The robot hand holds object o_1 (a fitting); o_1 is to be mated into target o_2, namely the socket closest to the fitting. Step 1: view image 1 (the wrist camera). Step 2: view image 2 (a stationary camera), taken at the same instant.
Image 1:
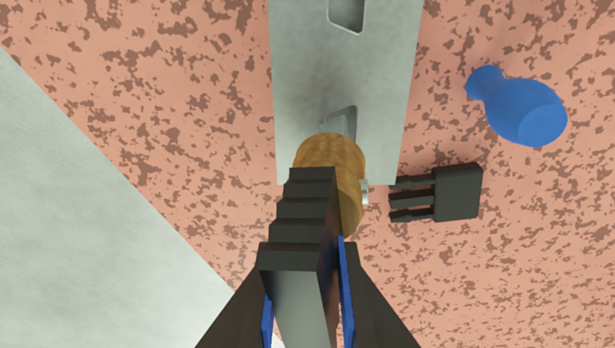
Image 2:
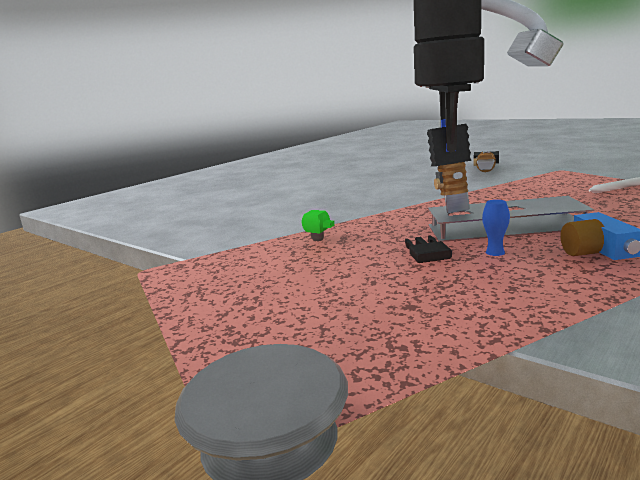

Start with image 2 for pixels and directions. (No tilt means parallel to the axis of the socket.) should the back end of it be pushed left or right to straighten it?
right

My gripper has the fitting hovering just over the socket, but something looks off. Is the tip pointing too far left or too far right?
Too far right.

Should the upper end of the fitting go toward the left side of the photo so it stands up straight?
No

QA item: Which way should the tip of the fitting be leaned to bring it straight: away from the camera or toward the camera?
The tip should be leaned 8° away from the camera.

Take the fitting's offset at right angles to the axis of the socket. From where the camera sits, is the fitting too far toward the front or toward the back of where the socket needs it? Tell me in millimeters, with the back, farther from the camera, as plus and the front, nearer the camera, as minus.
+1.7 mm

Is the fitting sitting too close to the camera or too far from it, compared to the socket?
Too far

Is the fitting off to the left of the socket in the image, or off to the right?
It's off to the left.

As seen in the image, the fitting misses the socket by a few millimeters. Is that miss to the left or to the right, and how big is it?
To the left, 3.1 mm

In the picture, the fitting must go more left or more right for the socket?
More right
